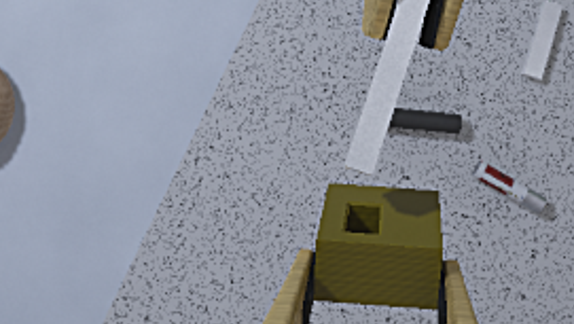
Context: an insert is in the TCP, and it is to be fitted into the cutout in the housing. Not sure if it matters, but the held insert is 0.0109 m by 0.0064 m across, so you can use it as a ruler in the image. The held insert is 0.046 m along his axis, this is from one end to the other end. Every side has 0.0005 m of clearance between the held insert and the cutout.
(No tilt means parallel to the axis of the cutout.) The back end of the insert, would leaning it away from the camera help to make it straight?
No
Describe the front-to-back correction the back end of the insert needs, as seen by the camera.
Leaning toward the camera
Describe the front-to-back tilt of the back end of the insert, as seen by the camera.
Leaning away from the camera
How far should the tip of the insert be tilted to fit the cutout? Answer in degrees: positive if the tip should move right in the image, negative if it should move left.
+15°
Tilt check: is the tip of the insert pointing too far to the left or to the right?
left
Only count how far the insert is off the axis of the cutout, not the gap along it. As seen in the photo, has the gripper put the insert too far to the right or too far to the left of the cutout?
It has put it too far to the left.
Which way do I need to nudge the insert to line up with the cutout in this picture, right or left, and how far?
Right, 2 mm
